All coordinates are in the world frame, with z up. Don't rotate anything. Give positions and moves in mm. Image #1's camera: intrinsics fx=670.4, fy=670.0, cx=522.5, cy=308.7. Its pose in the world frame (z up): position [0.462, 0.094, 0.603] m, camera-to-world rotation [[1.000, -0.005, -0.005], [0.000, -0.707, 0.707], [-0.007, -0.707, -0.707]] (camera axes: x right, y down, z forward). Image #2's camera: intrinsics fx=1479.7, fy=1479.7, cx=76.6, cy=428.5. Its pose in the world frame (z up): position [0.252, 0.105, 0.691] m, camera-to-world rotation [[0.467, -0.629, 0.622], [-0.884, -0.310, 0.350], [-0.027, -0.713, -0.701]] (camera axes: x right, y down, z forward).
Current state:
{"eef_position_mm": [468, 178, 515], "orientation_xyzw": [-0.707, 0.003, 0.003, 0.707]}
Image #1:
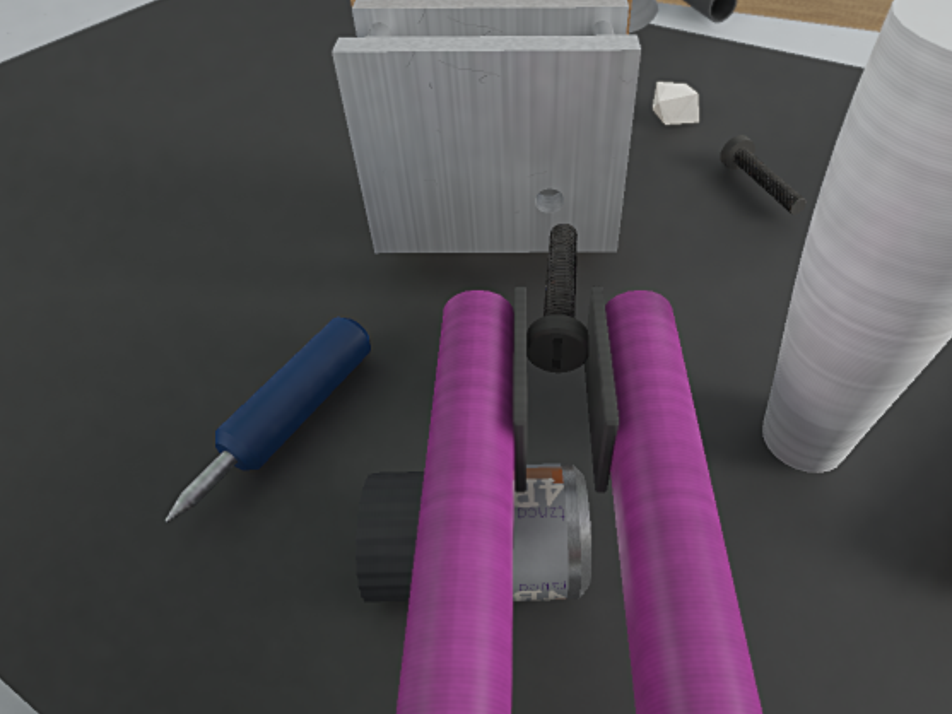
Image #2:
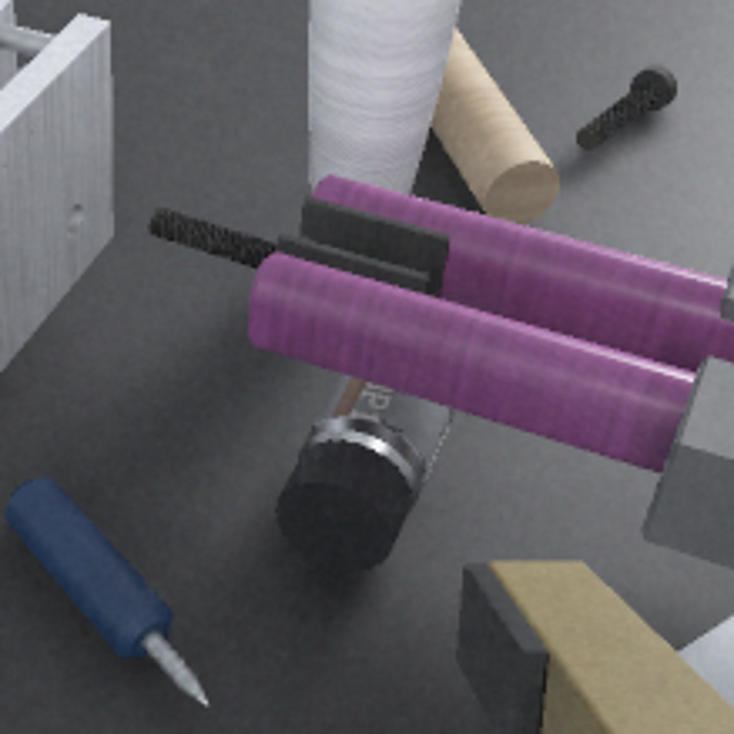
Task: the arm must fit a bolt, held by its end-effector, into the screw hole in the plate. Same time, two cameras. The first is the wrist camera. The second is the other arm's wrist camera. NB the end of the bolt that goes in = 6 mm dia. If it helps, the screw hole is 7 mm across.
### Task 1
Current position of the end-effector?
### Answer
[468, 178, 515]
